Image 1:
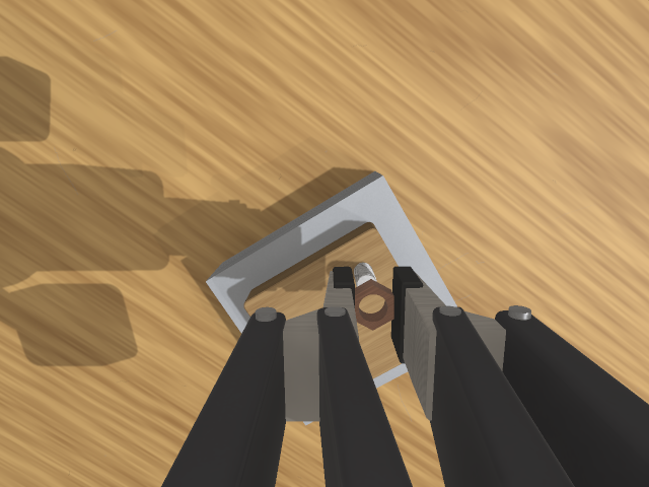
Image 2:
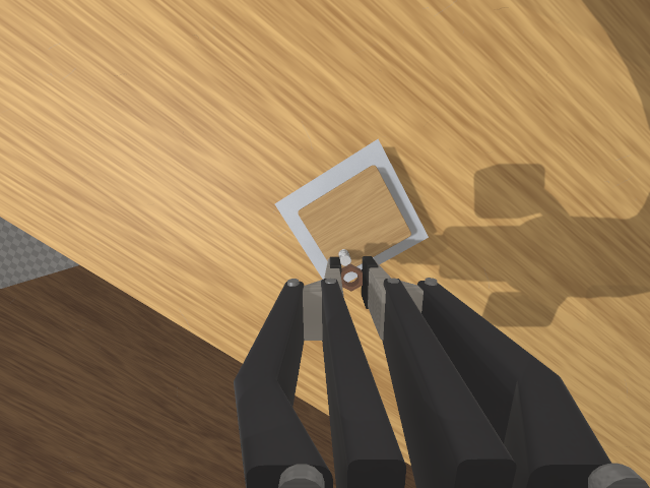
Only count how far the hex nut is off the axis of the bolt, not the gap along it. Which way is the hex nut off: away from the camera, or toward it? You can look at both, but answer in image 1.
toward
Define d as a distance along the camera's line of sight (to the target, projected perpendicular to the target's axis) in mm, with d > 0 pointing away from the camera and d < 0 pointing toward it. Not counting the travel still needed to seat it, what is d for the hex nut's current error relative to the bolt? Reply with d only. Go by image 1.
-2.3
